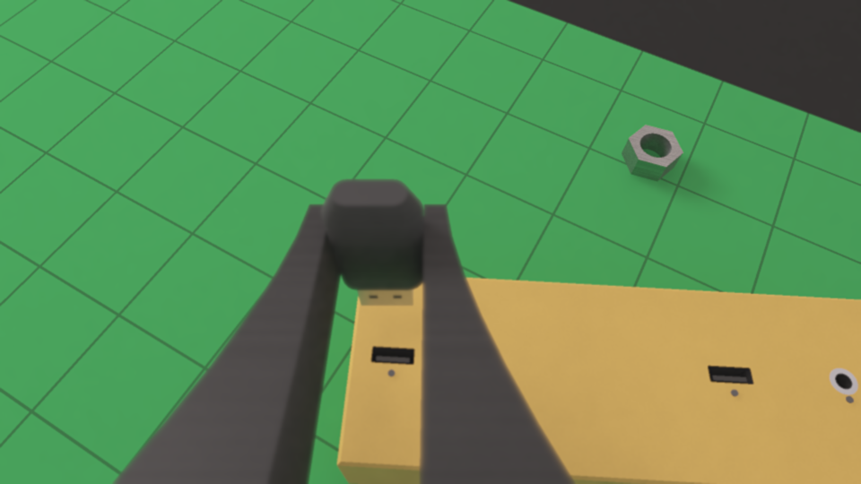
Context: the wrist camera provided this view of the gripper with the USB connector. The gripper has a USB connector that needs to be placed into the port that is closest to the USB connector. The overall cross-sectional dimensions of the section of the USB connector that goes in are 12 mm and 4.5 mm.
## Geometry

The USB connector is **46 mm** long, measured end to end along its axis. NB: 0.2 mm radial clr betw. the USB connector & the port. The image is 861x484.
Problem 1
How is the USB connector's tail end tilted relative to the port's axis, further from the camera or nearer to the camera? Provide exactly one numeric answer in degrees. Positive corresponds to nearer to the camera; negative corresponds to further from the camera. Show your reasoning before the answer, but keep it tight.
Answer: Tip at [387, 296]
30 mm back along its center line: [377, 236]
If it were straight, that would be at [380, 229]
The difference has a component of 7.3 px nearer to the camera
At about 4.59 px/mm, that's 7.3 / 4.59 = 1.6 mm
Its tail end leans asin(1.6 / 30) = 3° that way, so its tip points further from the camera
Answer: 3

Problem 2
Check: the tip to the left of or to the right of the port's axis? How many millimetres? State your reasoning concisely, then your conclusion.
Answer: Tip at [387, 296], port at [393, 355]
Gap along the axis ≈ 39.7 mm
Pushed straight in, it lands at [393, 355]
Its miss has a component of 0.3 px to the right
Scale that way ≈ 3.48 px/mm
Offset = 0.3 / 3.48 = 0.1 mm
Answer: Right, 0.1 mm

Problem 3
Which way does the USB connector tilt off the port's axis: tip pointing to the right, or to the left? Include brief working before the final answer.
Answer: Tip at [387, 296]
30 mm back along its center line: [377, 236]
If it were straight, that would be at [380, 229]
The difference has a component of 4.5 px to the left
At about 5.4 px/mm, that's 4.5 / 5.4 = 0.8 mm
Its tail end leans asin(0.8 / 30) = 2° that way, so its tip points to the right
Answer: Right

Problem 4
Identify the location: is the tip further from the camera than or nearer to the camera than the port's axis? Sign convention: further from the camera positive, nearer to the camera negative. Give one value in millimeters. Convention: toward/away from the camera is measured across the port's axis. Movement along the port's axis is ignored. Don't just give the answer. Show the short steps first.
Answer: Tip at [387, 296], port at [393, 355]
Gap along the axis ≈ 39.7 mm
Pushed straight in, it lands at [393, 355]
Its miss has a component of 0.4 px further from the camera
Scale that way ≈ 3.32 px/mm
Offset = 0.4 / 3.32 = 0.1 mm
Answer: 0.1

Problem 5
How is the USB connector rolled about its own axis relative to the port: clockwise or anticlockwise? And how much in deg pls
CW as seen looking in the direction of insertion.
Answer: Anticlockwise, 3 deg

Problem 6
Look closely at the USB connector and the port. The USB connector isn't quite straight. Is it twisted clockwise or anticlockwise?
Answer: anticlockwise
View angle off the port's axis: 19 deg
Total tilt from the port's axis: 3 deg
